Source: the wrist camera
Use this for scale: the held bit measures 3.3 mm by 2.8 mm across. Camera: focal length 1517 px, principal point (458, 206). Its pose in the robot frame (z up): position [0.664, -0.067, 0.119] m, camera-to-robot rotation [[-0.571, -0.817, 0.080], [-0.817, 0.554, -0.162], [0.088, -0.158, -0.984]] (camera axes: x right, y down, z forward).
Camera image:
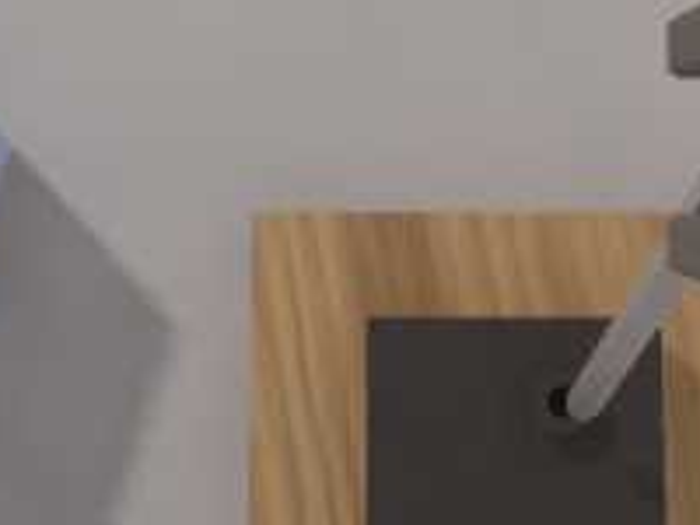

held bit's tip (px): (582, 405)
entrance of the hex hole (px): (564, 401)
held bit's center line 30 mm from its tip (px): (657, 289)
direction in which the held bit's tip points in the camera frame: [-0.11, 0.41, 0.91]
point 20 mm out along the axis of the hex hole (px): (601, 394)
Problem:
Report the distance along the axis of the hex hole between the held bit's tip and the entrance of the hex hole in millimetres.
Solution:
Can't tell exactly from nearly end-on: probably 0 to 11 mm. A side view would settle it.
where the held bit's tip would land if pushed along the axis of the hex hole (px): (572, 407)
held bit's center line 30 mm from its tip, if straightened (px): (651, 393)
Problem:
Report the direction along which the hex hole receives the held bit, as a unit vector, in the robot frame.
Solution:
[0.00, 0.00, -1.00]
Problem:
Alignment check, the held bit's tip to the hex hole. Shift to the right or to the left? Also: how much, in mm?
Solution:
left, 1 mm
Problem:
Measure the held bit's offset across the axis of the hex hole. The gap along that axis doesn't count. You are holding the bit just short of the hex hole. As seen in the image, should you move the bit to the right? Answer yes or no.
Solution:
No
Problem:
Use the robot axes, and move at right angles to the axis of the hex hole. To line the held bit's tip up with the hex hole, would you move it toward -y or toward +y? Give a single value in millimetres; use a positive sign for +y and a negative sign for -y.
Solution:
0
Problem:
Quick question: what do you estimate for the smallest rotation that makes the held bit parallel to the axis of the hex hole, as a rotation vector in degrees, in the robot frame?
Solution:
[-10, -11, 0]
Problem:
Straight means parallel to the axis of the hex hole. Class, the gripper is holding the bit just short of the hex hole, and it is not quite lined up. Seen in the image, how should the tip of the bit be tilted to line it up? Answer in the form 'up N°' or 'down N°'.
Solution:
up 15.0°
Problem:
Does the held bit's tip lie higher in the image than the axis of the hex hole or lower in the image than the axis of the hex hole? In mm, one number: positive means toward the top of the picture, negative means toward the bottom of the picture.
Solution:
-1
